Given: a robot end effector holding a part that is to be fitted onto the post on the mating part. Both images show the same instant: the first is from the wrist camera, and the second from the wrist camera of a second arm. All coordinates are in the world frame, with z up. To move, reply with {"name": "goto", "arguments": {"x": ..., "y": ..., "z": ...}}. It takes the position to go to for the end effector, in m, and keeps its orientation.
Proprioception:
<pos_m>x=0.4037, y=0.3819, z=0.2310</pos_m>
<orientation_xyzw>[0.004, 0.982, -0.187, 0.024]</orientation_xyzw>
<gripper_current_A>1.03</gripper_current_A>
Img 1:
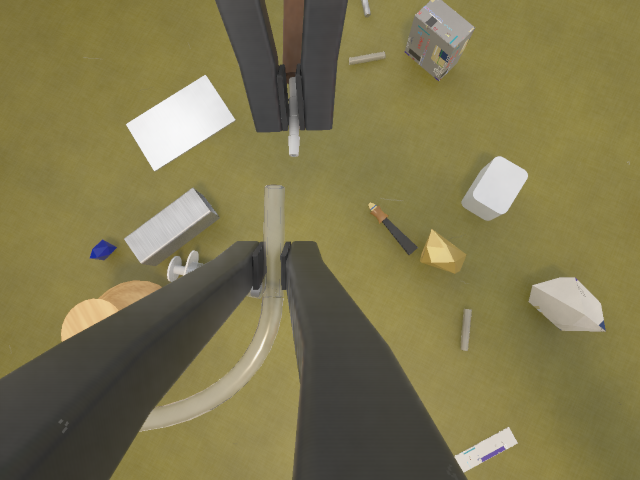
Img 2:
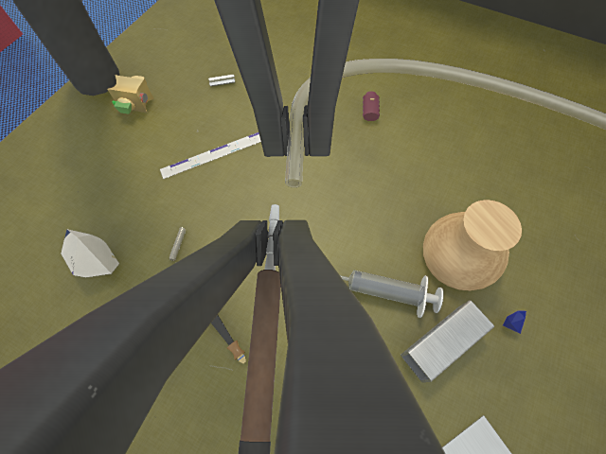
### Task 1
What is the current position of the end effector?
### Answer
x=0.4037, y=0.3819, z=0.2310

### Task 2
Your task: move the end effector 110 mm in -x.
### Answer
{"name": "goto", "arguments": {"x": 0.2937, "y": 0.3819, "z": 0.2310}}
